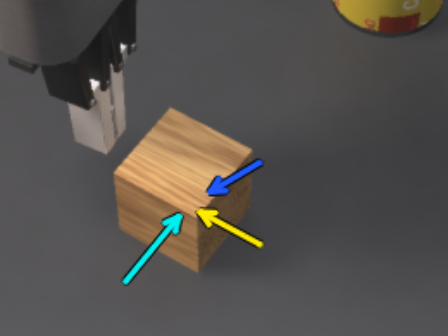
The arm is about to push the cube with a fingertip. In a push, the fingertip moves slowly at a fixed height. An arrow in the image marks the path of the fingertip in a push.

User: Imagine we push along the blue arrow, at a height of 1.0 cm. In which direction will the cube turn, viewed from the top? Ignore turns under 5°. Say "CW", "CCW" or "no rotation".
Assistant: no rotation
